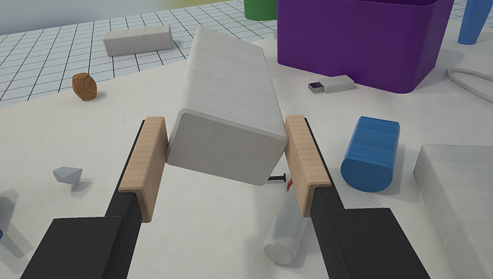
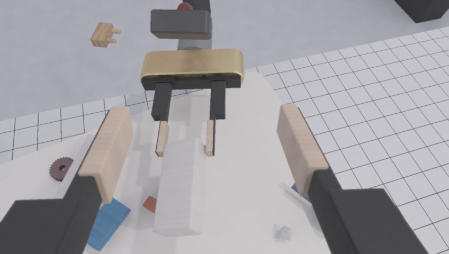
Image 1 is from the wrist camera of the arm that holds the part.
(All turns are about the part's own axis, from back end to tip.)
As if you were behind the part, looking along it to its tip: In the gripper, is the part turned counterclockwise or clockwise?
Clockwise
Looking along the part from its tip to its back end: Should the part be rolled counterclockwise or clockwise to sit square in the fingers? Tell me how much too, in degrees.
Clockwise, 20°
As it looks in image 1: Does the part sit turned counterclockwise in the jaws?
No
